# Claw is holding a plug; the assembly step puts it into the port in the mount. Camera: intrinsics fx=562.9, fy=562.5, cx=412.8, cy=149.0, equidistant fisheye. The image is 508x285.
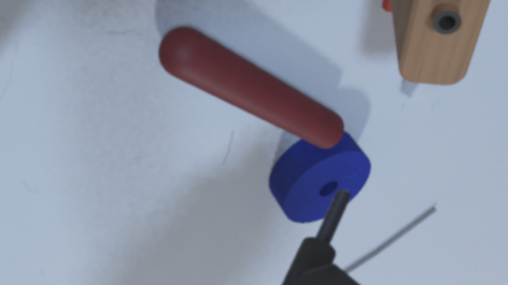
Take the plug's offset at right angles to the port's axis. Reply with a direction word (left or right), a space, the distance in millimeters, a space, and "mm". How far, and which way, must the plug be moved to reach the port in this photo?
right 31 mm
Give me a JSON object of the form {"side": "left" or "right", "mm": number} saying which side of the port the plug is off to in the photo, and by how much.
{"side": "left", "mm": 31}
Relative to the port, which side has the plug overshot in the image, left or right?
Left
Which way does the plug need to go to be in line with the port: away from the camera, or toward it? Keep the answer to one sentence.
It needs to go toward the camera.
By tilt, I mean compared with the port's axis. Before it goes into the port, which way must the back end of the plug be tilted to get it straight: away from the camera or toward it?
The back end must be tilted 5° away from the camera.
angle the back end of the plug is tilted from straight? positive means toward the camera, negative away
+5°
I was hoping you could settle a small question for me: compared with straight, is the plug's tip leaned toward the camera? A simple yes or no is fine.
No
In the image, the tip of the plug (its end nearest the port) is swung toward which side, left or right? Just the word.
right
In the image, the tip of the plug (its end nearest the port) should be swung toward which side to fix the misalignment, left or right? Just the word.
left
